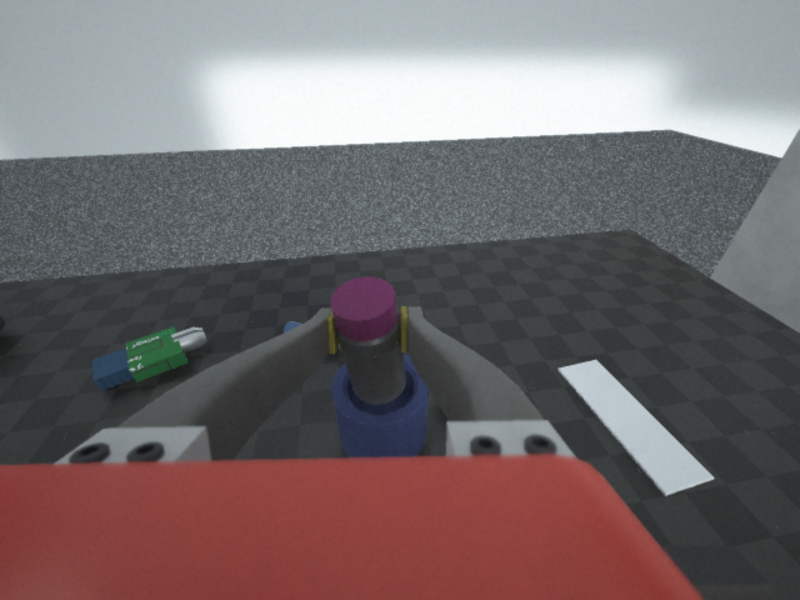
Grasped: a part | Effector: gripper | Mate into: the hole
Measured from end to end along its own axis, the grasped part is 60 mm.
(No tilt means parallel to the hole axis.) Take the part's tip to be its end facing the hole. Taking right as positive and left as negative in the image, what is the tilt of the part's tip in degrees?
5°

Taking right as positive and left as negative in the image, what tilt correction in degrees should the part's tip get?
-5°

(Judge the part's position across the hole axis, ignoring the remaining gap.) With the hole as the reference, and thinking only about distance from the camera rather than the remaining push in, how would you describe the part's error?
Closer to the camera than the target

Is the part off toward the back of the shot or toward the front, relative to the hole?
Toward the front

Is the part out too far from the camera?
No

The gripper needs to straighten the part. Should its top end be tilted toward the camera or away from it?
away

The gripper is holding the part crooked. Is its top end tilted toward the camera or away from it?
toward

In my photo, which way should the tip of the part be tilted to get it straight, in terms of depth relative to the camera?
Toward the camera
